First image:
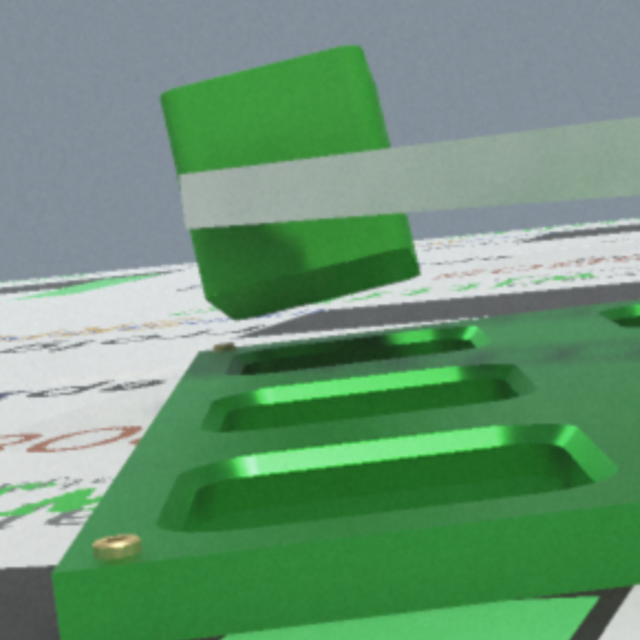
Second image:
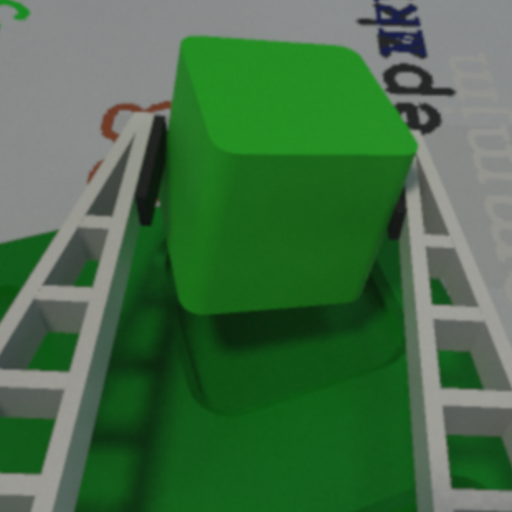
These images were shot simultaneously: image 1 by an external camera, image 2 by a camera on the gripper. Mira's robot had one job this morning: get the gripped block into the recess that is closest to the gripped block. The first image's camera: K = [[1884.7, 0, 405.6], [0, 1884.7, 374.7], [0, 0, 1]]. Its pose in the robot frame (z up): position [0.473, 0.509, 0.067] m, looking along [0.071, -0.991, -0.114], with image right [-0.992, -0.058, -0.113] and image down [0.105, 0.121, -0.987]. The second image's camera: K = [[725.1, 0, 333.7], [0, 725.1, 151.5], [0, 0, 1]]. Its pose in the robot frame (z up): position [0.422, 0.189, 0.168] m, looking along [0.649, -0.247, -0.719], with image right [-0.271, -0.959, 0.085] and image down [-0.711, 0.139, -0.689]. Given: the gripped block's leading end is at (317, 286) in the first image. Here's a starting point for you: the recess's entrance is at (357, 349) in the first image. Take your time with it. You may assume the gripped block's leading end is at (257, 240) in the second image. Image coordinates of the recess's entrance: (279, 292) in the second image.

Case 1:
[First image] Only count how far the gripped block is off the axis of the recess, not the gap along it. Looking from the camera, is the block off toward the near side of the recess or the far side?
Near side

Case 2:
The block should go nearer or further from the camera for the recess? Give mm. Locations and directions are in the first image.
Further, 3.3 mm.

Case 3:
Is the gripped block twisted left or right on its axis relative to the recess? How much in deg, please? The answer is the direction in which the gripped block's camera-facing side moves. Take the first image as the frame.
5° left

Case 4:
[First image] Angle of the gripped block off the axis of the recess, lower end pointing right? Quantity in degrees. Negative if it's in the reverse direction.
6

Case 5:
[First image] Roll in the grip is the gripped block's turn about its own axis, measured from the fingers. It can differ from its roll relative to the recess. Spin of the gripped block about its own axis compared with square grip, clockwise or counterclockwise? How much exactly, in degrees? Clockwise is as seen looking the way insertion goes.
18° counterclockwise

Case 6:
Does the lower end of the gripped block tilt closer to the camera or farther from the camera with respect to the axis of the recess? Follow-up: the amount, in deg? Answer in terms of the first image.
13° closer

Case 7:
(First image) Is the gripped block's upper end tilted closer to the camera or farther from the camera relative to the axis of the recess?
farther
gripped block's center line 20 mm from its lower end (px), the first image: (292, 181)
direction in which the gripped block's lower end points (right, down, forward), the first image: [0.23, 0.97, -0.11]
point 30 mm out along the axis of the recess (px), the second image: (284, 204)
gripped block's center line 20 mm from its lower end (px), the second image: (276, 165)
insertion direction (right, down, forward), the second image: [-0.09, 0.69, 0.72]
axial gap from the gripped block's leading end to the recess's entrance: 12.6 mm
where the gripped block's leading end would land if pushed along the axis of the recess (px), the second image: (256, 274)
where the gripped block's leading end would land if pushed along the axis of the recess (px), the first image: (325, 355)
